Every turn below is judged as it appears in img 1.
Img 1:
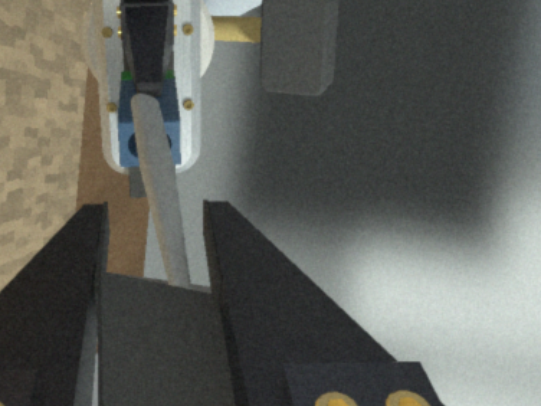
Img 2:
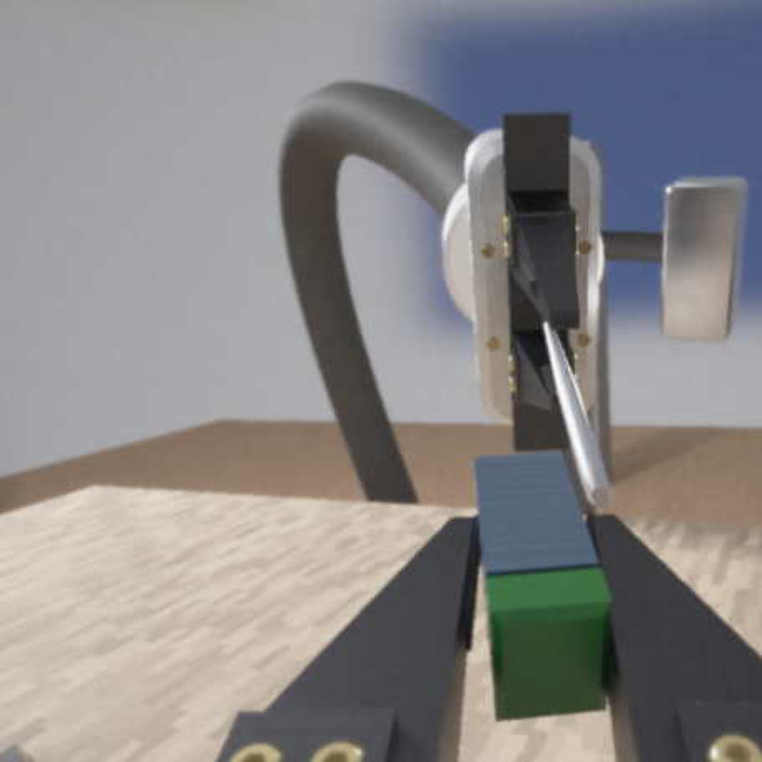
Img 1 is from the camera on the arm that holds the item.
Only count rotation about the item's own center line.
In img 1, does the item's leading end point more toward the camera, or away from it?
Away
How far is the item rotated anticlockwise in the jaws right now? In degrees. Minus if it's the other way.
-19
